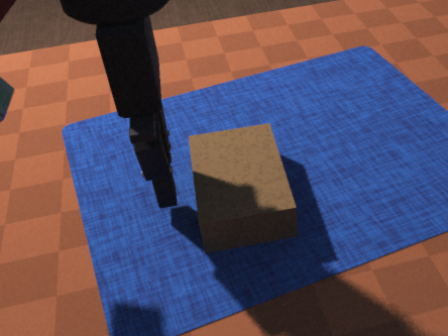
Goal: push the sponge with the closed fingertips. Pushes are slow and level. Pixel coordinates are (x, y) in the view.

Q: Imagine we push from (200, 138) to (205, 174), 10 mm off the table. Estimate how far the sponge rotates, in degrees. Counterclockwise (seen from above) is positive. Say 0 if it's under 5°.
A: 15
